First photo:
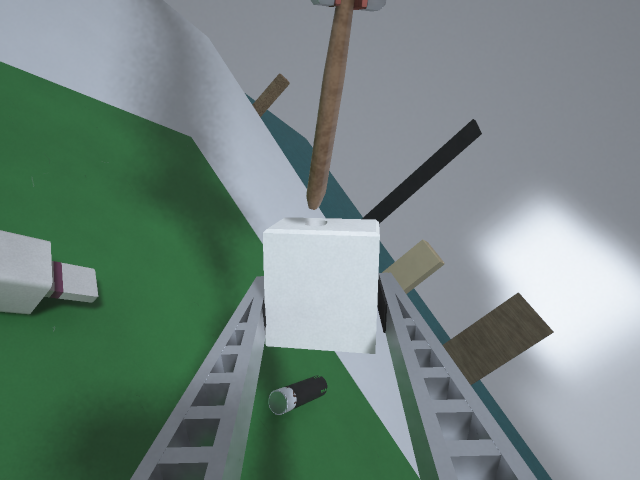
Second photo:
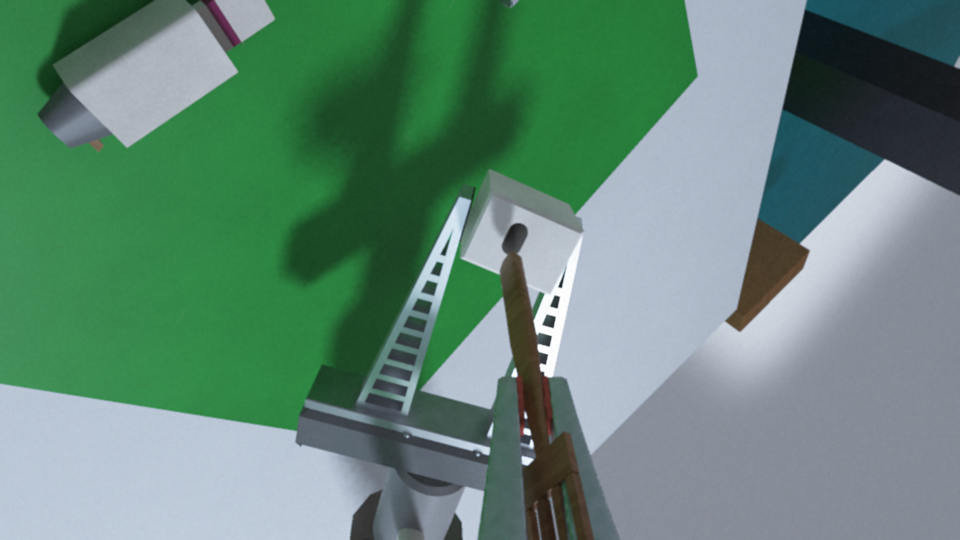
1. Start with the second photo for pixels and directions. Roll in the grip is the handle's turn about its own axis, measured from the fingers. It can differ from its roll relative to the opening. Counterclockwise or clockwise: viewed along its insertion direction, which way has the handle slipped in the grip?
It has slipped clockwise in the grip.
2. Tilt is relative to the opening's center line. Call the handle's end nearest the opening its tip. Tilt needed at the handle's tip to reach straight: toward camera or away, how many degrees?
Away, 18°
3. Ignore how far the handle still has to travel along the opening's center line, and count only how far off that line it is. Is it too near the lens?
No
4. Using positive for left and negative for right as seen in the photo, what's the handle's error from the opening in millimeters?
+2.8 mm
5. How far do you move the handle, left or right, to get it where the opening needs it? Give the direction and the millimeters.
2.8 mm right
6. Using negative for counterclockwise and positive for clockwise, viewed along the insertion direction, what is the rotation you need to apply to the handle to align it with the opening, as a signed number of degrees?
-7°
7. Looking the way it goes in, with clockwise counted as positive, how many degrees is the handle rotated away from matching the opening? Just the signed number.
+7
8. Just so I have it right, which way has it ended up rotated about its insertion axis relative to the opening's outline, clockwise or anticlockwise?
Clockwise
